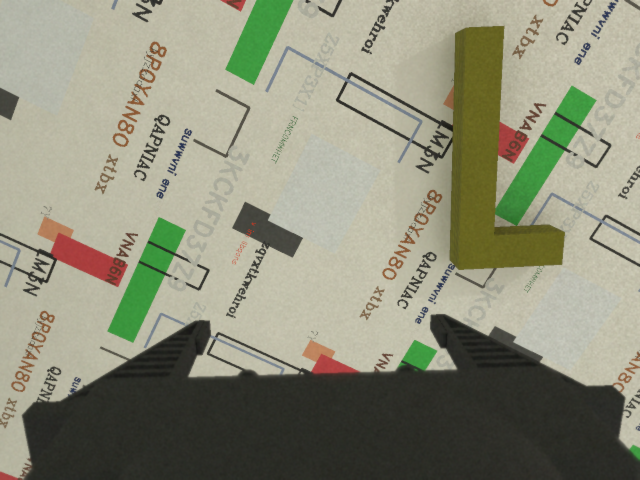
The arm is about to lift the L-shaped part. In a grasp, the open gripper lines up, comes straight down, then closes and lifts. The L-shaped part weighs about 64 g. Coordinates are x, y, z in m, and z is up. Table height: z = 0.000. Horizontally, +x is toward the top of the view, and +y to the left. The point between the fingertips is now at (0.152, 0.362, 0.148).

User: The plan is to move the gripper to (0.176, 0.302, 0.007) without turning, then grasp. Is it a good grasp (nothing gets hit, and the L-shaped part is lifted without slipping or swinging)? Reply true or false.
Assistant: false

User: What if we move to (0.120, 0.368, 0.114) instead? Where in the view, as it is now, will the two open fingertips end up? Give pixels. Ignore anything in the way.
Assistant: (215, 363) and (391, 358)

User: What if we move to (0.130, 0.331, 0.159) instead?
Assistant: (304, 404) and (529, 398)
